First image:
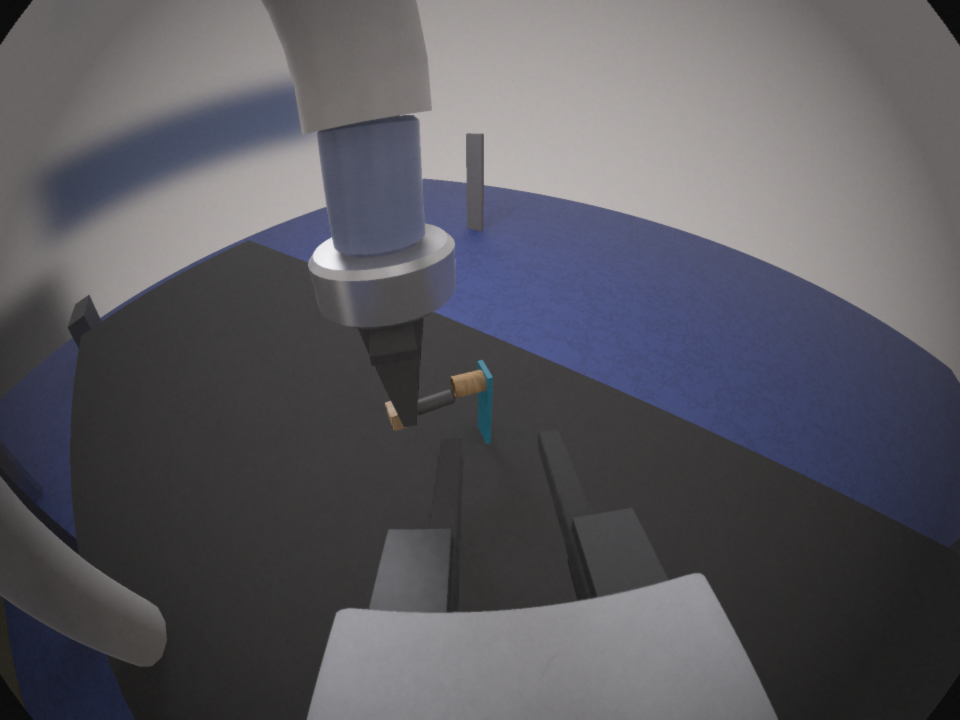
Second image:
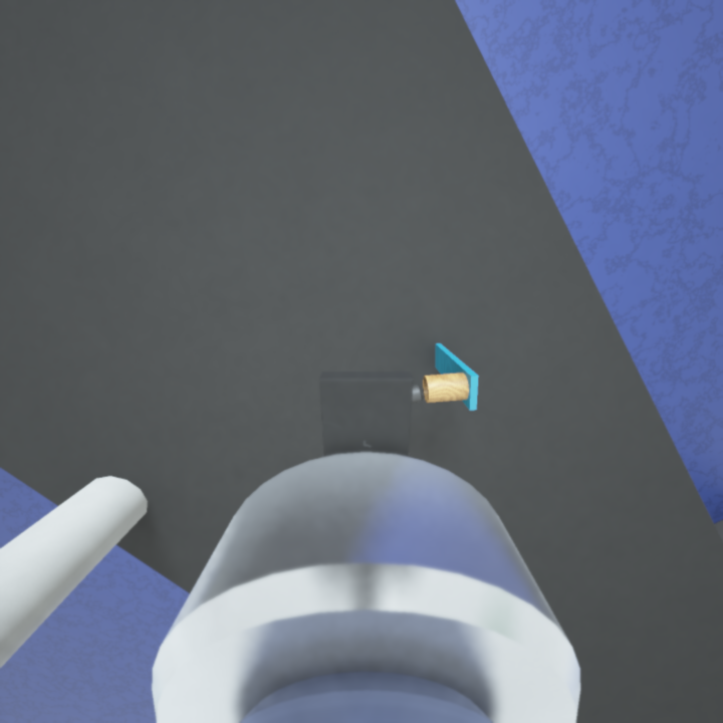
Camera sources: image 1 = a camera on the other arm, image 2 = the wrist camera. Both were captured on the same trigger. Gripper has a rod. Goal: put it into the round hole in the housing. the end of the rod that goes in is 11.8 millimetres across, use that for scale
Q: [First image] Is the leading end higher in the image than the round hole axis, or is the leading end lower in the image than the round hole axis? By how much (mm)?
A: 6 mm lower
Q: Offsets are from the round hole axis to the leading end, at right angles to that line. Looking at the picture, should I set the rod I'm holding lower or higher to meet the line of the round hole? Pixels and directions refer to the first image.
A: higher
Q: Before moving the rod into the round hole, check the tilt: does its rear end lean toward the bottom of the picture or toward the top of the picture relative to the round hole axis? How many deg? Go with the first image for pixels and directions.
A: 4.9 deg down
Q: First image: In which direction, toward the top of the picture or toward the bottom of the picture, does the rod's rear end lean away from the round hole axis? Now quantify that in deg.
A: 4.9 deg down
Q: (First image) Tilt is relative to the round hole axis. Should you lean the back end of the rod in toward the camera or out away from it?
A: away
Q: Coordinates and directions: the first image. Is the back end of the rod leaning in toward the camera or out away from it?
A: toward
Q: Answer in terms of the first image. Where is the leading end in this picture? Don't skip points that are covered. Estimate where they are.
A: (453, 395)
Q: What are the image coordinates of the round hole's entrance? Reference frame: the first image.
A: (453, 387)
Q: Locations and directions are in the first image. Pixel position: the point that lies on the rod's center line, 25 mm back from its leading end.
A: (423, 405)
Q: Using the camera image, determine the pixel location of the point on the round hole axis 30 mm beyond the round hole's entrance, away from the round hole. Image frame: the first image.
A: (416, 396)
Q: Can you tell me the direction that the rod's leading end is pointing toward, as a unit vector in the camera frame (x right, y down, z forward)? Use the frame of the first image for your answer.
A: [0.89, -0.29, 0.35]
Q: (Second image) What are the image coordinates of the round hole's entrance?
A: (425, 389)
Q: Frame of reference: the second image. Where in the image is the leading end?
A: (421, 392)
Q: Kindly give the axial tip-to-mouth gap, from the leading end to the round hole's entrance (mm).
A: 2
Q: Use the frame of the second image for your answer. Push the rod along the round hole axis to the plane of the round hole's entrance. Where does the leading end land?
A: (424, 392)
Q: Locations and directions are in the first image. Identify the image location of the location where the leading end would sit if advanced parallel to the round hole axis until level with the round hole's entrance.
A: (455, 395)
